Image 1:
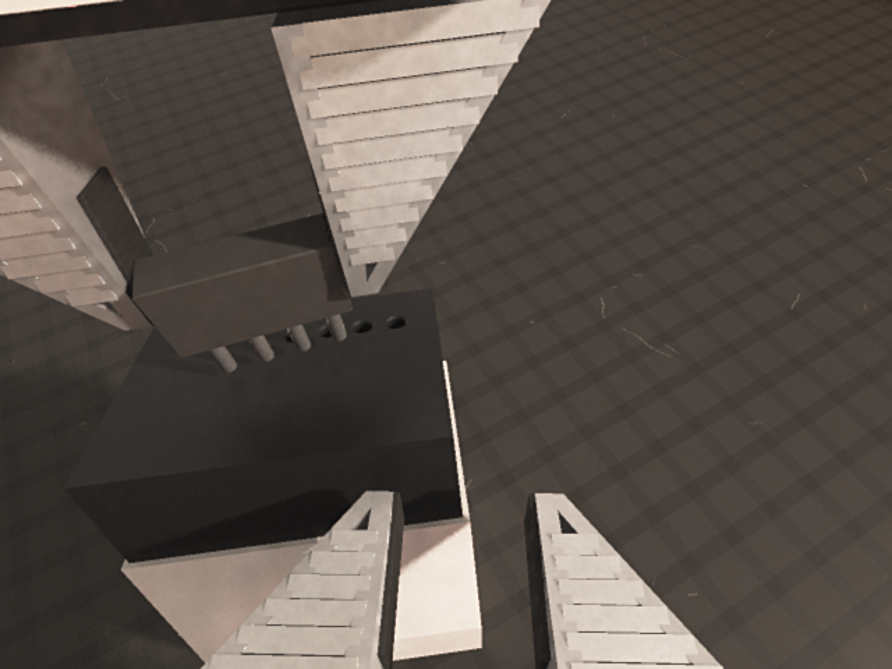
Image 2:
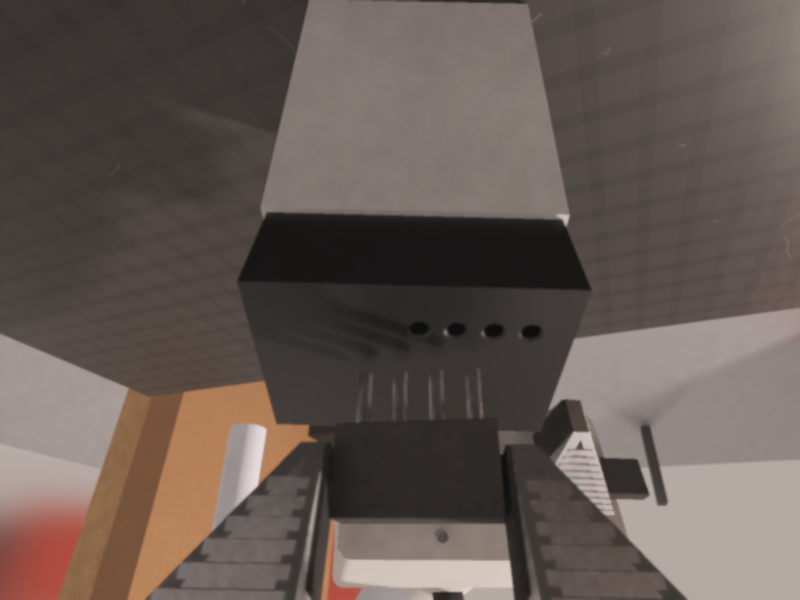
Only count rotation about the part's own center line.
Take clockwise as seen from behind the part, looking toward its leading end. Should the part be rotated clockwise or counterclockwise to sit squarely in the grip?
Clockwise
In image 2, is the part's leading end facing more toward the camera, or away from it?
Away
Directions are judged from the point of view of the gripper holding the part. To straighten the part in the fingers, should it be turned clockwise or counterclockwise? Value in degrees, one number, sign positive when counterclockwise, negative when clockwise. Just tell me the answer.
-9
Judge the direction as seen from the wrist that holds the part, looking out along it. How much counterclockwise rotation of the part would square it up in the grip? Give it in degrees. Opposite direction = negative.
-9
